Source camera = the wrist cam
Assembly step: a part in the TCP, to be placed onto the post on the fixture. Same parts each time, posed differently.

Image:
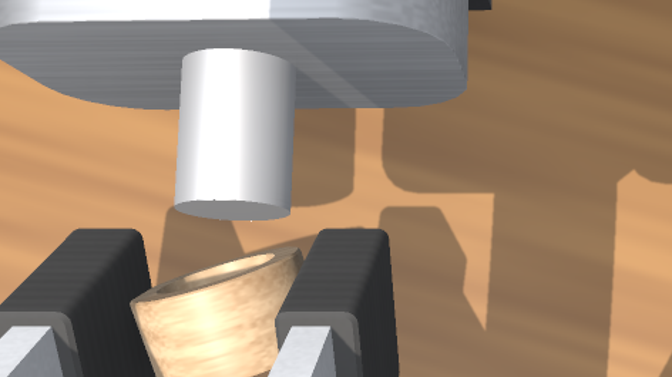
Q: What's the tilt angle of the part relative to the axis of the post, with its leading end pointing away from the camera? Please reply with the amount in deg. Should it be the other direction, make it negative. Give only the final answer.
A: -15

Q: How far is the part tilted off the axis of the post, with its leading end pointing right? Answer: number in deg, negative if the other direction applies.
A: -21
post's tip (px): (233, 210)
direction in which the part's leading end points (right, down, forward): [-0.26, -0.94, -0.19]

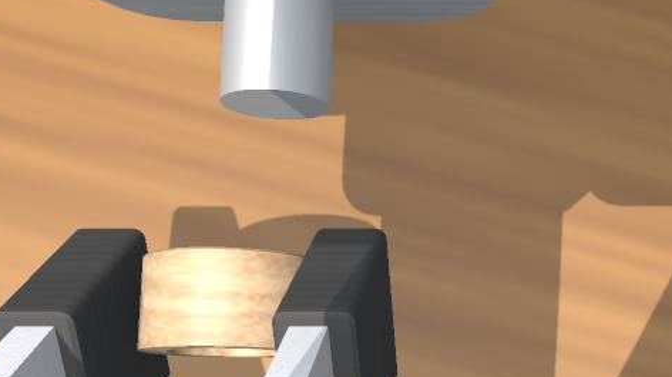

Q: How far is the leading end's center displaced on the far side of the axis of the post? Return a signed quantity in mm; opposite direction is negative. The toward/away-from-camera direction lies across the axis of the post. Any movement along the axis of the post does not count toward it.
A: -1

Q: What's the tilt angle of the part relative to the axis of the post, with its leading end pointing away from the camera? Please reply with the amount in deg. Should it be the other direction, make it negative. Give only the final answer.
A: 0

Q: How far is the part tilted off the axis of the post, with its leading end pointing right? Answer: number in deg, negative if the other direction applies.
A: 0
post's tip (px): (275, 105)
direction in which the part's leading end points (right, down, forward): [0.00, -0.99, 0.15]

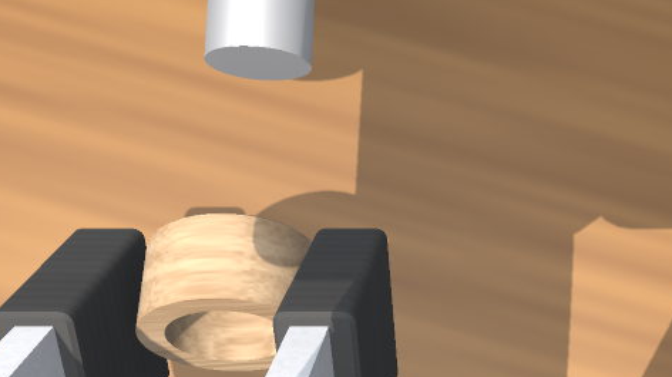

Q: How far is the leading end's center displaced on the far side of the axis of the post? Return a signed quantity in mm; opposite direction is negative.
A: -4

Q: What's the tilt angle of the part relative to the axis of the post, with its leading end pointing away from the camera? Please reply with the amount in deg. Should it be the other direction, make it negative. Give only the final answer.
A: 19

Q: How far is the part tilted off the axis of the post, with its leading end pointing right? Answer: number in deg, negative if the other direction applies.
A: 2
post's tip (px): (258, 63)
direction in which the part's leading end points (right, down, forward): [-0.07, -0.88, 0.48]

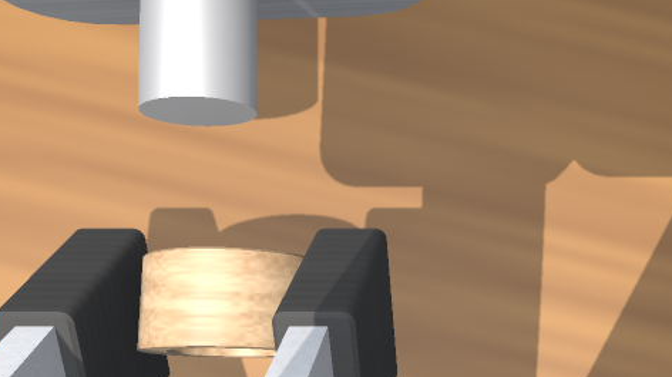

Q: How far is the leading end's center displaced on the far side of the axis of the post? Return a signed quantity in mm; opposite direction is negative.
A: 3

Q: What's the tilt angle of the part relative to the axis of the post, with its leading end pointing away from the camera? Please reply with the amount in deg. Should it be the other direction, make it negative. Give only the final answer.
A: 0

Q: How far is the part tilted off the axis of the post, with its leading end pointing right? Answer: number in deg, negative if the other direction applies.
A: 2
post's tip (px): (198, 112)
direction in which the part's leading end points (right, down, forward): [0.00, -0.99, 0.15]

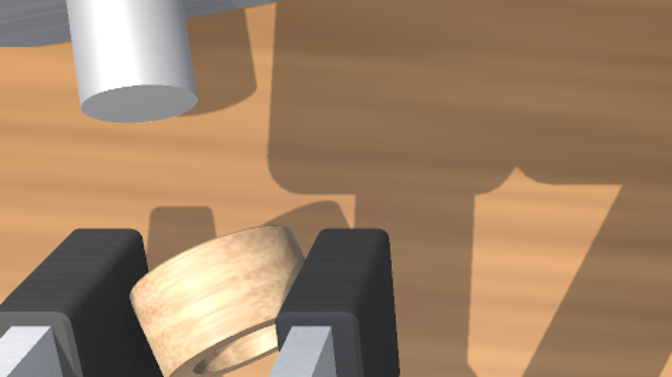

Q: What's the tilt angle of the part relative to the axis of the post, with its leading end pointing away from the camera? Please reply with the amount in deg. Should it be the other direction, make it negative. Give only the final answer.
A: 5

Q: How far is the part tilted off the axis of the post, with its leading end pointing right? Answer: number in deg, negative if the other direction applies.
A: -15
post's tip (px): (140, 104)
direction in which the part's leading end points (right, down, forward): [-0.45, -0.88, 0.14]

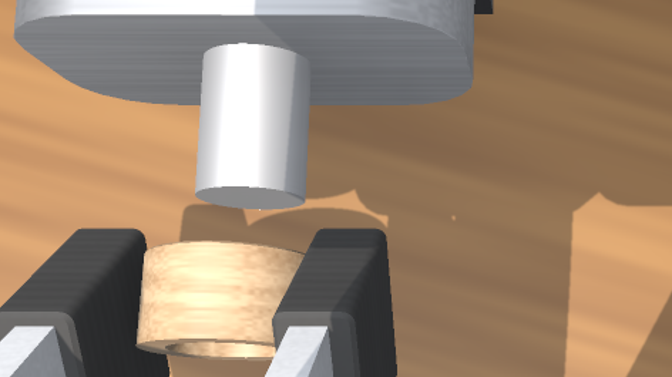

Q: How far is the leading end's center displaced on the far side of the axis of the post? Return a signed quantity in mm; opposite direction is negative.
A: -5

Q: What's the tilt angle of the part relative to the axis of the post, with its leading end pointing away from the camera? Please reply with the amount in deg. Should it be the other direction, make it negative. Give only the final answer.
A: 2

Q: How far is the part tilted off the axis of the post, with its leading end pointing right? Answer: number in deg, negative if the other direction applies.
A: 1
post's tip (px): (250, 198)
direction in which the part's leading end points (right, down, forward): [0.01, -0.98, 0.21]

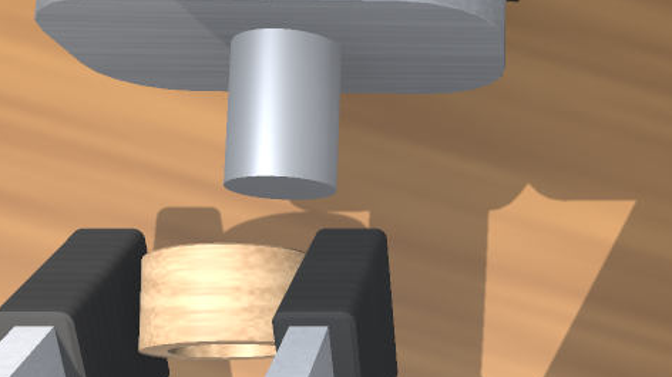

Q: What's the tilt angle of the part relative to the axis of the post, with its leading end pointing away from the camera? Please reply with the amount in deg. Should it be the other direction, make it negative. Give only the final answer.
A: 2

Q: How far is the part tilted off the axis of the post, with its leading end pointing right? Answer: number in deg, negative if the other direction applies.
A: -2
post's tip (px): (280, 188)
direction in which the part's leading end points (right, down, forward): [-0.04, -0.98, 0.19]

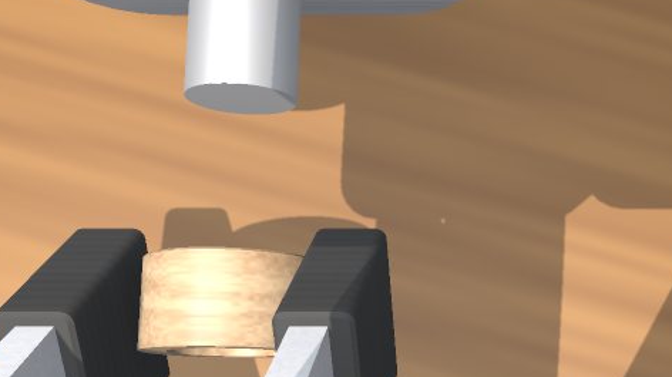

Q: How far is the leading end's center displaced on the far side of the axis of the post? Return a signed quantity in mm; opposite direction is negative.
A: 0

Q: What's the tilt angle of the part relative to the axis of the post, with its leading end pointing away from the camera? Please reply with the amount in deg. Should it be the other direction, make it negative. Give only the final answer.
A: 0

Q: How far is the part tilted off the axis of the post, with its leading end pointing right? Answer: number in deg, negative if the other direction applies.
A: 0
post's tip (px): (241, 99)
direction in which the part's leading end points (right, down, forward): [0.00, -0.99, 0.15]
